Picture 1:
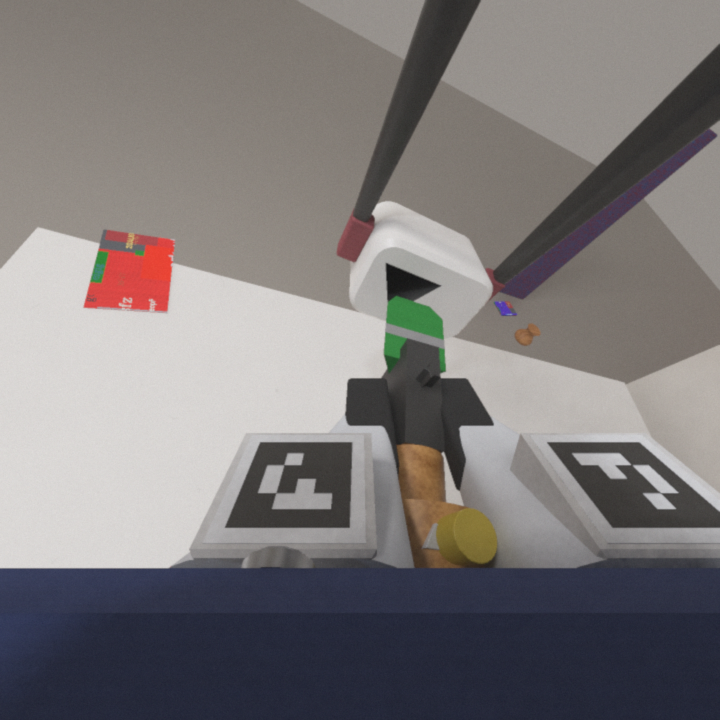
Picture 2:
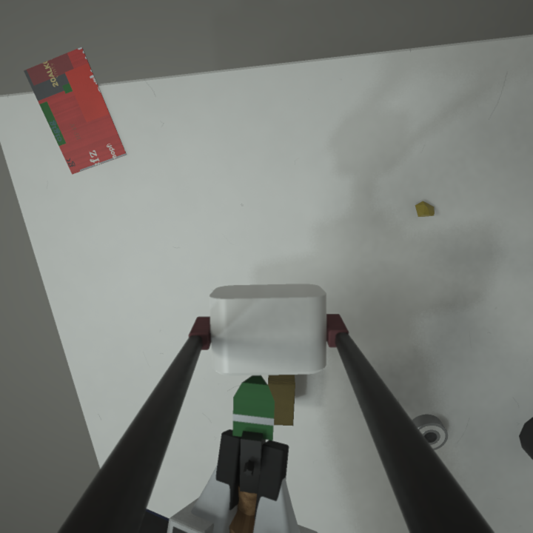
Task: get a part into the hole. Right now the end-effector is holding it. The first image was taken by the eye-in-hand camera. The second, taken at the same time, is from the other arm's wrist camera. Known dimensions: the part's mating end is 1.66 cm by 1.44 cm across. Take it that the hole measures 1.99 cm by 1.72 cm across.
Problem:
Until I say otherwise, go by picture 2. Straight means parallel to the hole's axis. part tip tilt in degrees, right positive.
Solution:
3
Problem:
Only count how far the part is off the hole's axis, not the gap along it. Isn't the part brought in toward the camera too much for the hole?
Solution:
No
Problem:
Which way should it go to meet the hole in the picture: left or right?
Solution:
Left
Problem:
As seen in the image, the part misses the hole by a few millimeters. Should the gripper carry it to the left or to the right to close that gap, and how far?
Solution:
To the left, 1.2 mm
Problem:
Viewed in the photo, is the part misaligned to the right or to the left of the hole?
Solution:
Right
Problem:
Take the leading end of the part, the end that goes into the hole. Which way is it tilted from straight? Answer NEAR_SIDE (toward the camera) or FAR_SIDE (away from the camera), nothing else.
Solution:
NEAR_SIDE
